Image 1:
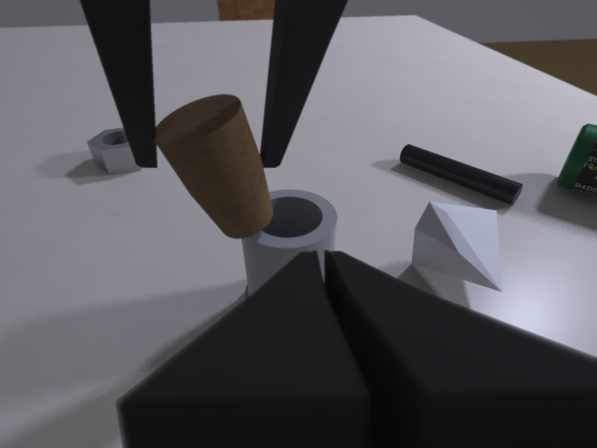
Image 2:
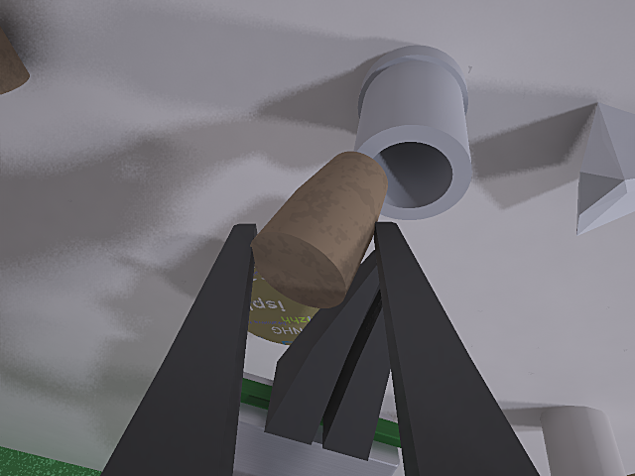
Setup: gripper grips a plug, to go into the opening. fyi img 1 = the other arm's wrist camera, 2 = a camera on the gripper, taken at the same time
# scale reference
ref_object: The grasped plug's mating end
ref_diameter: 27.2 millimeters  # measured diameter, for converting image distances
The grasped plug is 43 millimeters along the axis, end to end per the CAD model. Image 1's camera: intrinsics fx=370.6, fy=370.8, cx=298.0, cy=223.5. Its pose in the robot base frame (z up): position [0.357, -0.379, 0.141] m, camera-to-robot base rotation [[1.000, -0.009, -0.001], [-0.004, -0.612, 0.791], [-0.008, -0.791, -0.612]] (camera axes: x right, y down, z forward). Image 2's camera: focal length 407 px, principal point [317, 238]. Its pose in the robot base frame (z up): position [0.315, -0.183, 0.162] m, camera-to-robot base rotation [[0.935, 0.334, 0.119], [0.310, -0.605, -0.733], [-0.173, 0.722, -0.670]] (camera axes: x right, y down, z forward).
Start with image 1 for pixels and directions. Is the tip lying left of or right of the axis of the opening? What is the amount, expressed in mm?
left, 16 mm

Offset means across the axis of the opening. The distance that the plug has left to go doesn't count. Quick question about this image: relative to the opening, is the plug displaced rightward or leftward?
It's displaced leftward.

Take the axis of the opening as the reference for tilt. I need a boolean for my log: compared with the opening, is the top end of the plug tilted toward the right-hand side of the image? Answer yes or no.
no

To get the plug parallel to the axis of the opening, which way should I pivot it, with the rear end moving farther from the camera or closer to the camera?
farther

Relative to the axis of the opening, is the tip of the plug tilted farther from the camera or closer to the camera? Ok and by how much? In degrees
farther, 4°

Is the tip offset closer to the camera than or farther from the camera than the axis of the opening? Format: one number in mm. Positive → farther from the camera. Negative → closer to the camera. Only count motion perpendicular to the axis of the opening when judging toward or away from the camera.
-4

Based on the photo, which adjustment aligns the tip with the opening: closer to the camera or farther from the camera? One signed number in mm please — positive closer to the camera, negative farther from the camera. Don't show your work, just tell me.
-4
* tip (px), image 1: [247, 218]
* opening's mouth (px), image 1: [288, 215]
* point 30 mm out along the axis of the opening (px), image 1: [286, 146]
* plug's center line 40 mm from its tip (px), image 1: [201, 127]
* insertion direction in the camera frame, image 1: [0.01, 0.79, 0.61]
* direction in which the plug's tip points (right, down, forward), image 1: [0.27, 0.70, 0.66]
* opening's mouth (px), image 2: [408, 177]
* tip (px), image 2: [357, 178]
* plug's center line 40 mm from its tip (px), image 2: [301, 264]
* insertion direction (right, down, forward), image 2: [0.17, -0.72, 0.67]
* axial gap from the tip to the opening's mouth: 3 mm
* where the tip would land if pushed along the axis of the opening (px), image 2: [358, 173]
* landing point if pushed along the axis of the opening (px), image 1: [247, 224]

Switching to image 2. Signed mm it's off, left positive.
17 mm

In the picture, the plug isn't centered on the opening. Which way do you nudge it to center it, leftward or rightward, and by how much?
Rightward, 17 mm
